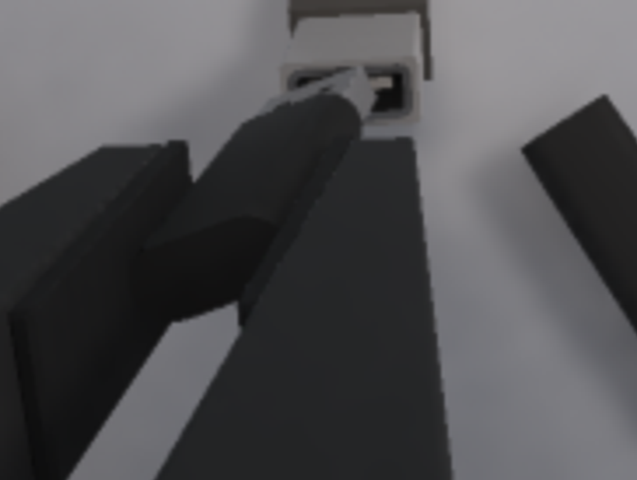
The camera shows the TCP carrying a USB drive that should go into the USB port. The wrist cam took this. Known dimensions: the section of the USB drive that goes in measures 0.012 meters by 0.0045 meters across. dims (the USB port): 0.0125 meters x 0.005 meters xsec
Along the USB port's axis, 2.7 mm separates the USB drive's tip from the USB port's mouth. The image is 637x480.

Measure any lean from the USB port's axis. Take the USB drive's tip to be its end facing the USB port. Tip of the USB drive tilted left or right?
Right
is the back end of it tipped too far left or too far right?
left
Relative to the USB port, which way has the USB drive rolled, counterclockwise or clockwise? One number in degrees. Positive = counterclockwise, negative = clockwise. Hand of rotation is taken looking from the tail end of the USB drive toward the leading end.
20
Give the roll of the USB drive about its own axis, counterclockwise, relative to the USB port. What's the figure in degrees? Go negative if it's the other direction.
20
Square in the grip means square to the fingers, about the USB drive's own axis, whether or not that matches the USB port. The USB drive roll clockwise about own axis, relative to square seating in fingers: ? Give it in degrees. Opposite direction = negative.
-20
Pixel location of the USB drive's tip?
(322, 98)
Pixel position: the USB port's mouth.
(351, 94)
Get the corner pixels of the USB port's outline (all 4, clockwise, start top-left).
(295, 77), (402, 71), (405, 110), (299, 116)
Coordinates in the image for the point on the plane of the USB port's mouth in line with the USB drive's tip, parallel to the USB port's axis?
(324, 91)
